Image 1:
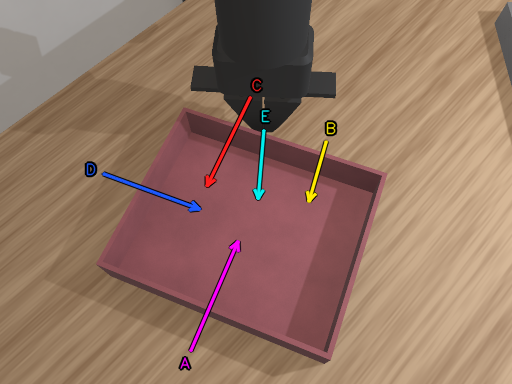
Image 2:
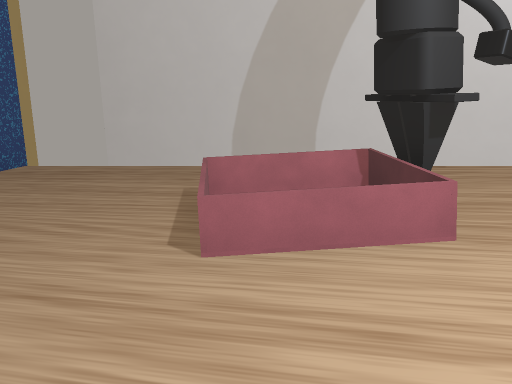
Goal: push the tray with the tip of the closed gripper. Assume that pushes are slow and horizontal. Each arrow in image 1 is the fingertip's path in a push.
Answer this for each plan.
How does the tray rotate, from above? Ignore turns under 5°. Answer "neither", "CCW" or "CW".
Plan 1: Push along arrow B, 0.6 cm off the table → CW
